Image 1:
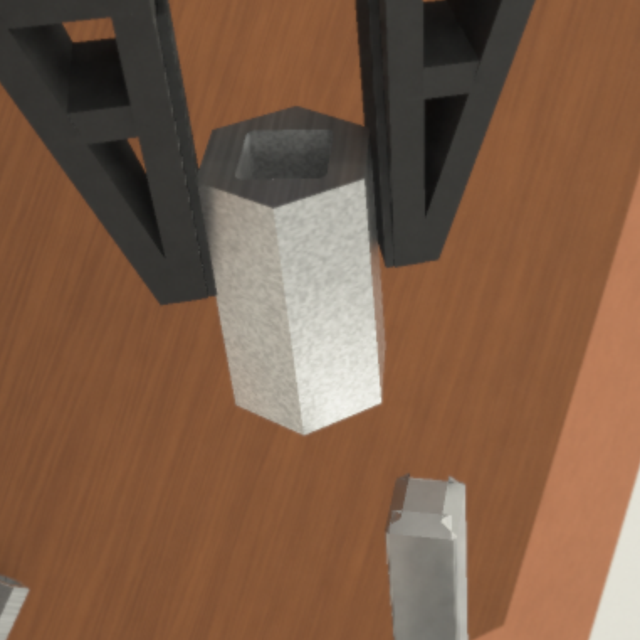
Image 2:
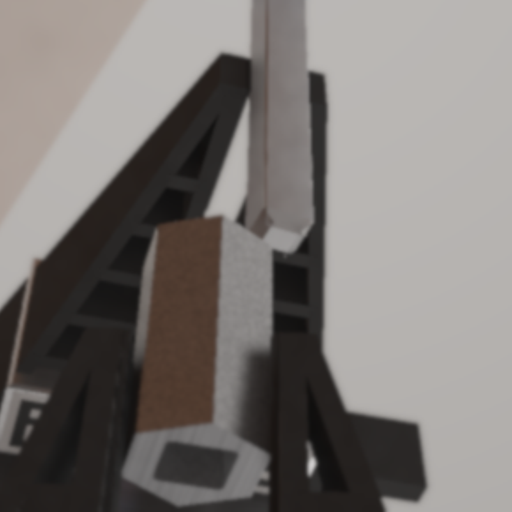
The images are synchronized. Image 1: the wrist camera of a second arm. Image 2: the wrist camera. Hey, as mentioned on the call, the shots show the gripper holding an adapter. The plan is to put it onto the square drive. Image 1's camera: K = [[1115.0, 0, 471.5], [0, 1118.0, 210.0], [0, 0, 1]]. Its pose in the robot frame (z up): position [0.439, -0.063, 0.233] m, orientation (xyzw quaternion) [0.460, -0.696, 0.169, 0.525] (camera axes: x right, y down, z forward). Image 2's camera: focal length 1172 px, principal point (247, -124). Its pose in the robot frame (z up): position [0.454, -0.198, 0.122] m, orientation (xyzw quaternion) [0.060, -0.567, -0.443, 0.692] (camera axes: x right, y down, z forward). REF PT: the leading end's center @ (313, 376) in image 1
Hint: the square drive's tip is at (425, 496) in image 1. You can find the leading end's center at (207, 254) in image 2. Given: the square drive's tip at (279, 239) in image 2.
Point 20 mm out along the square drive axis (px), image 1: (417, 324)
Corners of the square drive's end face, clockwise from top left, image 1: (401, 471), (458, 476), (450, 523), (391, 517)
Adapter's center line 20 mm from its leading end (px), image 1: (289, 187)
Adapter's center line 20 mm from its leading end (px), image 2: (197, 433)
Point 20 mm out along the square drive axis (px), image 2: (279, 398)
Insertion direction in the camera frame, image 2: [0.02, -0.56, 0.83]
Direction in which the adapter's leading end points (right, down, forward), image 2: [0.02, -0.56, 0.83]
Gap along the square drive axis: 9 mm
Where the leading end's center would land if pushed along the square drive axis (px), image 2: (211, 190)
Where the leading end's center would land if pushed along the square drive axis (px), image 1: (321, 446)
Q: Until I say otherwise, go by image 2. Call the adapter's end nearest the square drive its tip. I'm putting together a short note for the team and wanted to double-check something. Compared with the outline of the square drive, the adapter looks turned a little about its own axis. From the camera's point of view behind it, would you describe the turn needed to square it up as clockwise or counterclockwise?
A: Clockwise
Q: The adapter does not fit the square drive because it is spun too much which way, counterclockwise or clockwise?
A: counterclockwise
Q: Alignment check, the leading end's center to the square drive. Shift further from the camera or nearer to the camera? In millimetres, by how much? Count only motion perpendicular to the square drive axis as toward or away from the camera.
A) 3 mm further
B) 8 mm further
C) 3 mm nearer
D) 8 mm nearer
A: B
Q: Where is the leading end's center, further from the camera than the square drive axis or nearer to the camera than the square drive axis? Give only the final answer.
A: Nearer
